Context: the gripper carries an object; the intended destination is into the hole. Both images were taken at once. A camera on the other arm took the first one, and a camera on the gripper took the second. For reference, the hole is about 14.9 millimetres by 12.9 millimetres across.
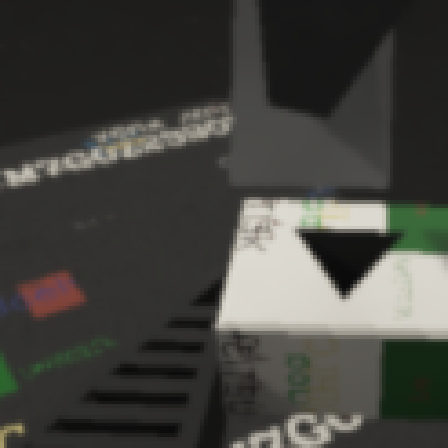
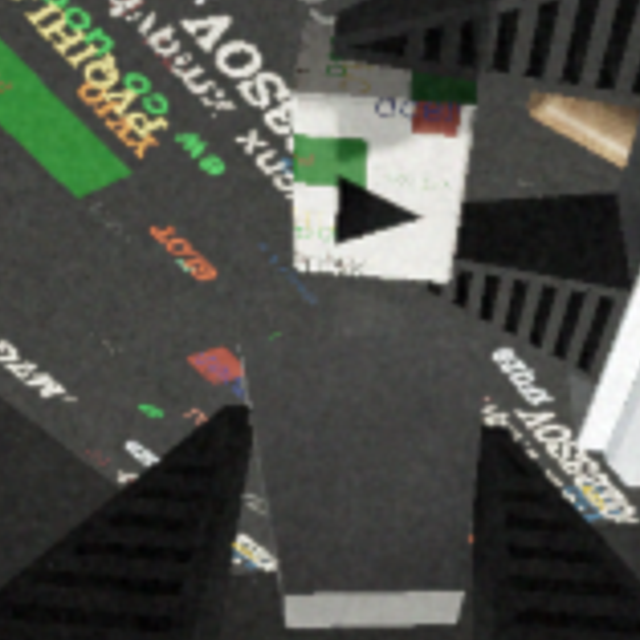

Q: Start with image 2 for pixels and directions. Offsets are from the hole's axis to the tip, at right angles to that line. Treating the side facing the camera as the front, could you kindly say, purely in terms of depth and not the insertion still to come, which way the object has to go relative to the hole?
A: Toward the front
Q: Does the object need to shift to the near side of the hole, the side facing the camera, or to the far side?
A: near
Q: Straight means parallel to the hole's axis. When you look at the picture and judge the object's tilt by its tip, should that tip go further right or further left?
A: The tip should go further right.
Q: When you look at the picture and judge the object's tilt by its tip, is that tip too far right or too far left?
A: The tip is too far left.
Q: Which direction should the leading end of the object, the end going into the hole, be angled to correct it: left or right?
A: right
